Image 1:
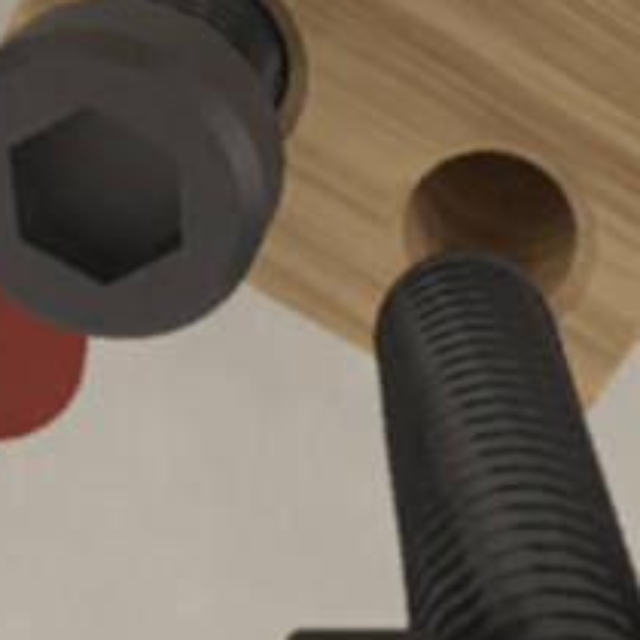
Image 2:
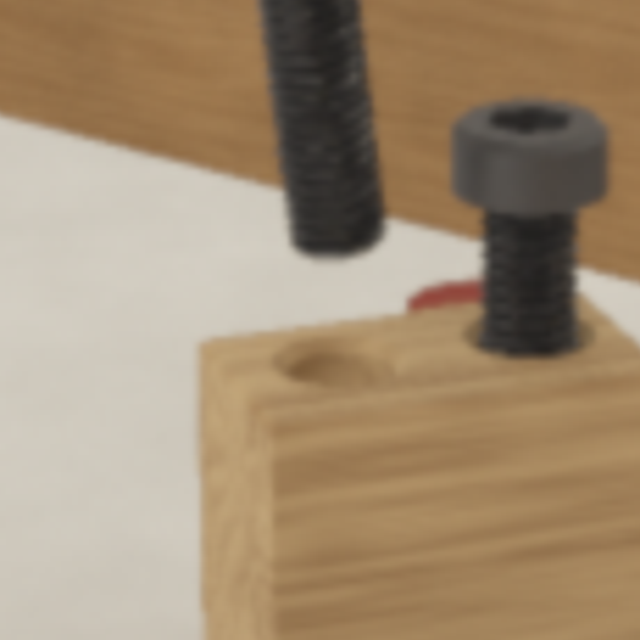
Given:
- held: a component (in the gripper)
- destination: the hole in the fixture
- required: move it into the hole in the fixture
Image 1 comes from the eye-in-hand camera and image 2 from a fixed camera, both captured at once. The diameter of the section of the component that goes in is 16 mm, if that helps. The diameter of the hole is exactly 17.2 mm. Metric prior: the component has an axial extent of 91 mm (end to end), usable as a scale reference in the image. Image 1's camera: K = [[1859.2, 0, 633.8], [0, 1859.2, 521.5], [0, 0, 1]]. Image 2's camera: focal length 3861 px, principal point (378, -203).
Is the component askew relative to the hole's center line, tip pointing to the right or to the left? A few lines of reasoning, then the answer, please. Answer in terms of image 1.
Tip at (463, 330)
30 mm back along its center line: (499, 492)
If it were straight, that would be at (430, 496)
The difference has a component of 66.7 px to the right
At about 13.68 px/mm, that's 66.7 / 13.68 = 4.9 mm
Its rear end leans asin(4.9 / 30) = 9° that way, so its tip points to the left
=> left

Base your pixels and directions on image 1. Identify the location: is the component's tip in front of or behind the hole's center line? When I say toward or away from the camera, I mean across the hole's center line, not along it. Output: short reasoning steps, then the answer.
Image 1: tip at (463, 330), hole at (488, 242)
Image 2: tip at (338, 238), hole at (339, 360)
Let g be the gap along the axis, d the offset away from image 1's camera, and s the offset to the right in image 1
s ≈ -0.7 mm
In image 1 it looks 7.9 mm out along the axis: 0.37 g + 0.93 d + 0.01 s = 7.9
In image 2 it looks 18.4 mm out along the axis: 0.93 g + 0.29 d - 0.23 s = 18.4
Solving: g = 19.4 mm, d = 0.8 mm
=> behind

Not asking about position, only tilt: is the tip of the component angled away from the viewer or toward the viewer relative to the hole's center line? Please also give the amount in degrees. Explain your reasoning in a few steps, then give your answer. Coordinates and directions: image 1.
Tip at (463, 330)
30 mm back along its center line: (499, 492)
If it were straight, that would be at (430, 496)
The difference has a component of 13.9 px toward the viewer
At about 11.88 px/mm, that's 13.9 / 11.88 = 1.2 mm
Its rear end leans asin(1.2 / 30) = 2° that way, so its tip points away from the viewer
=> 2 deg away
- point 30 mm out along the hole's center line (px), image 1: (463, 375)
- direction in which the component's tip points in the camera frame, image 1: [-0.17, -0.49, 0.86]
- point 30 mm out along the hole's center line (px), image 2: (337, 174)
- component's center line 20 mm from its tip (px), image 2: (323, 120)
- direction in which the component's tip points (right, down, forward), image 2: [0.11, 0.93, 0.36]
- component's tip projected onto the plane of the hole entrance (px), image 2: (339, 358)
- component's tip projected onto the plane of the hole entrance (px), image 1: (479, 248)
